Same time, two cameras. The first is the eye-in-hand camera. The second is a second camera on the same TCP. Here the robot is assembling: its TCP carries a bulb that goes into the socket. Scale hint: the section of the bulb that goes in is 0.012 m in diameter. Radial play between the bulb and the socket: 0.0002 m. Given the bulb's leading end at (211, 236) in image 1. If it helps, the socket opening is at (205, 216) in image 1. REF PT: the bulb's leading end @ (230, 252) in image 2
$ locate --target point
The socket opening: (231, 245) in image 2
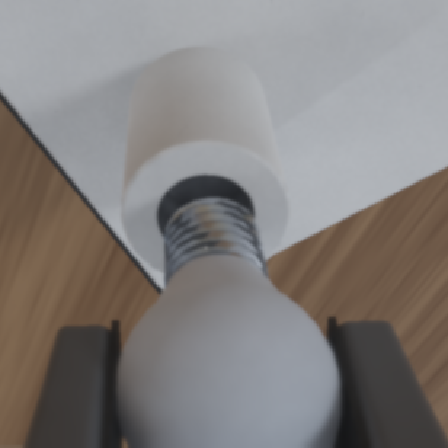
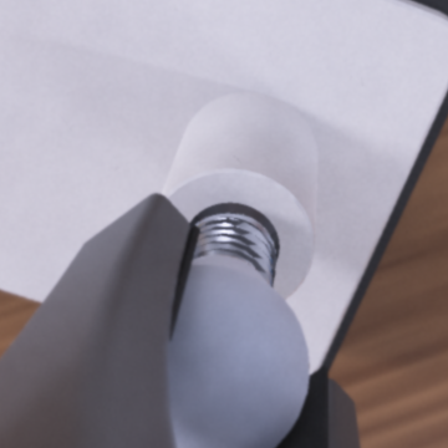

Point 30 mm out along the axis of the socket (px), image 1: (219, 396)
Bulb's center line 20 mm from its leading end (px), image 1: (223, 352)
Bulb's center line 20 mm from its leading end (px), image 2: (211, 339)
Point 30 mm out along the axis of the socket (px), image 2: (204, 382)
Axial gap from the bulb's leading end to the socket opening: 3.5 mm
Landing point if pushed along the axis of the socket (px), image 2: (232, 240)
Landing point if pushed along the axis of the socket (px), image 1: (210, 220)

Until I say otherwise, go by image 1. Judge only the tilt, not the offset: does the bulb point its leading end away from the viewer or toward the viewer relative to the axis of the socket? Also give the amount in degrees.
0°

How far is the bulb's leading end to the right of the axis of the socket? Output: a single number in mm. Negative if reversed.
0.5

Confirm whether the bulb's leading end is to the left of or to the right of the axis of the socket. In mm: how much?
0.5 mm right

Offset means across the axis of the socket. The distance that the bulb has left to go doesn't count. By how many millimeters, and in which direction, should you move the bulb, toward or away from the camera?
0.7 mm toward the camera

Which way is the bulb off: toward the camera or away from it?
Away from the camera, 0.7 mm.
